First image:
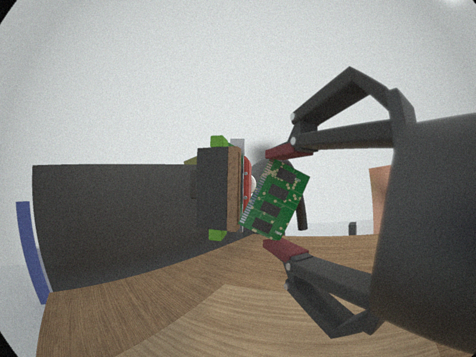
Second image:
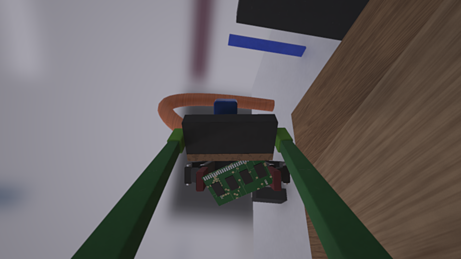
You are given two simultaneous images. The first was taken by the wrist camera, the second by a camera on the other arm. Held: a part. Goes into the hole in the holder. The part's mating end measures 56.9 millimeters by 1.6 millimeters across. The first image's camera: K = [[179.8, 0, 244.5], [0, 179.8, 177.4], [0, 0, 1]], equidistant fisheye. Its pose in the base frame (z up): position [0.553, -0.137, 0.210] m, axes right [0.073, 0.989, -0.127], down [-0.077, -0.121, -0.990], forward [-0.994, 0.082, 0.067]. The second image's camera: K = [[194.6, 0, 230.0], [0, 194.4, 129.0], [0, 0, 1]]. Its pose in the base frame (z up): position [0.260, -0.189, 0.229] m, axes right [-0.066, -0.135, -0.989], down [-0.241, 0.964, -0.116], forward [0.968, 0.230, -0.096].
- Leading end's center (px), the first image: (254, 190)
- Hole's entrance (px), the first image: (238, 189)
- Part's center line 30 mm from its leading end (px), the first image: (289, 207)
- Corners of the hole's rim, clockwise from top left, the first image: (238, 152), (239, 152), (238, 224), (237, 225)
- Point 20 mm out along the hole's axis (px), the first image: (263, 190)
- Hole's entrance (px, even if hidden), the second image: (230, 155)
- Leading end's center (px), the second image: (230, 164)
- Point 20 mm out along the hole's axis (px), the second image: (230, 173)
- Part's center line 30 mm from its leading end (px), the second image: (244, 189)
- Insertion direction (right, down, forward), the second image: [0.00, -0.84, -0.54]
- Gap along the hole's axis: 14.0 mm
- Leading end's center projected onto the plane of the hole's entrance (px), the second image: (230, 152)
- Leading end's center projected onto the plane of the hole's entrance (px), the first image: (236, 189)
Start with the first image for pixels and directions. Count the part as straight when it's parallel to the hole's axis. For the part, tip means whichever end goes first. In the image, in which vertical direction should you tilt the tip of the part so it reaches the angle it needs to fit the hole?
Down
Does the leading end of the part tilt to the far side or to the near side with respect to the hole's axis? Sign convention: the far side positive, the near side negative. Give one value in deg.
-13
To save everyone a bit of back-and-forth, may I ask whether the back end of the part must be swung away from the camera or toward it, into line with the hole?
Toward
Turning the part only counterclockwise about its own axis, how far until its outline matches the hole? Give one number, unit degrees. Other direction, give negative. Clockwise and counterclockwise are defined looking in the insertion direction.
6
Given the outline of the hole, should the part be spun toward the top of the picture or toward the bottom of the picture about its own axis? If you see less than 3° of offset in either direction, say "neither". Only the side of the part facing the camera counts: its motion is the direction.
Down
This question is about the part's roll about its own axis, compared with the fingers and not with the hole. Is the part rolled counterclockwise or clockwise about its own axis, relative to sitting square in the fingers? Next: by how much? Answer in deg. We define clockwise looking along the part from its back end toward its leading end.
Clockwise, 4°
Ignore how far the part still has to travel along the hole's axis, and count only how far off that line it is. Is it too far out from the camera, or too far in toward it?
Too far in toward the camera, 4.6 mm.
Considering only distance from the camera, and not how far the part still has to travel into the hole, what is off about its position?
It is too close to the camera
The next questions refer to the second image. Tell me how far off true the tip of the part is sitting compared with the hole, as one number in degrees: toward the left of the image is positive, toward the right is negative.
25°
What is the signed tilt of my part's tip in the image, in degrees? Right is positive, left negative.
-25°
